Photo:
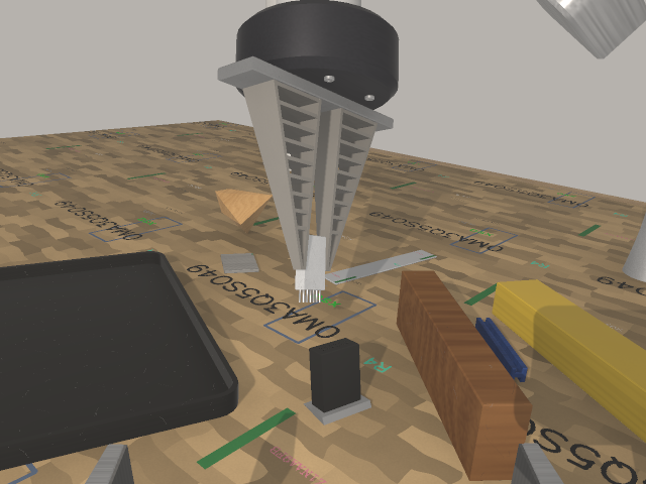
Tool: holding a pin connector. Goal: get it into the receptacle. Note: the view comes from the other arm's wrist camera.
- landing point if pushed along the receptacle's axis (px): [310, 318]

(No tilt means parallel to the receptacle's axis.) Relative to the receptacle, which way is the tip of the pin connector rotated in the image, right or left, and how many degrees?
Left, 4 degrees

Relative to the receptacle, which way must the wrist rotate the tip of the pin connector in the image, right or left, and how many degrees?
Right, 4 degrees
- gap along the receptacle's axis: 8 mm
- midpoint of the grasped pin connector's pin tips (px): [309, 302]

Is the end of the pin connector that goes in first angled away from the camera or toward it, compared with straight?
toward

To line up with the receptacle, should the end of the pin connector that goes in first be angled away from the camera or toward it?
away

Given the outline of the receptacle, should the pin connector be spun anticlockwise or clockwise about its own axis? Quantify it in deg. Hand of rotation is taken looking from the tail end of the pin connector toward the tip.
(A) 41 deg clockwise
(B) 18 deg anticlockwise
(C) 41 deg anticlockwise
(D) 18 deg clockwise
D
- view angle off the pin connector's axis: 88 deg
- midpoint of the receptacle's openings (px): [334, 345]

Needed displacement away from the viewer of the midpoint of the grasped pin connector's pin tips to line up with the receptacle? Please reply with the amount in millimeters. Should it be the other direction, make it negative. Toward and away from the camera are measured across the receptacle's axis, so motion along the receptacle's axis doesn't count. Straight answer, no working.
-39

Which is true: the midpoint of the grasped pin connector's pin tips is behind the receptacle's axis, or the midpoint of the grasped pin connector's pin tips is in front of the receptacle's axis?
behind
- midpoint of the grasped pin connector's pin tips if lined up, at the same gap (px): [333, 327]
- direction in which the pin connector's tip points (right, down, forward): [-0.02, 1.00, -0.08]

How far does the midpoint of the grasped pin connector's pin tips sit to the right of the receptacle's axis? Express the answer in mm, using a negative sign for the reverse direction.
-11

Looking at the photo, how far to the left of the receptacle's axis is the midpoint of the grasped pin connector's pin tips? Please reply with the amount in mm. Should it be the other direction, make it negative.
11
